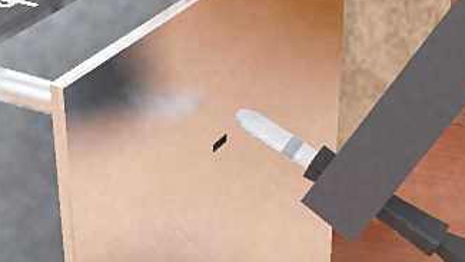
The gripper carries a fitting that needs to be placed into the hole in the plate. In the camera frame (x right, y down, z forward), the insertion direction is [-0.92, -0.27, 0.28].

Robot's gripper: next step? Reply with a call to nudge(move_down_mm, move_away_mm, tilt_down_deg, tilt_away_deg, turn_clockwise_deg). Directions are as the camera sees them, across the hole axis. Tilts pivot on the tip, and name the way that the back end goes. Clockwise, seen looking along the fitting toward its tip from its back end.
nudge(6.2, 3.9, -18, -17, 4)

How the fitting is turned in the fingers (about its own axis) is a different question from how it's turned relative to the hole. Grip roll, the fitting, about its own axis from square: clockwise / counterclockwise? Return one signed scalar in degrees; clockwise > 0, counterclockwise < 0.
-15
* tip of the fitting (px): (238, 112)
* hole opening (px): (220, 142)
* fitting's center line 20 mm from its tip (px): (331, 171)
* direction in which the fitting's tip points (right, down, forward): [-0.84, -0.54, -0.03]
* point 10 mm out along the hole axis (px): (268, 155)
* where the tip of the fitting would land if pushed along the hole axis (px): (219, 107)
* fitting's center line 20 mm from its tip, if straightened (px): (338, 138)
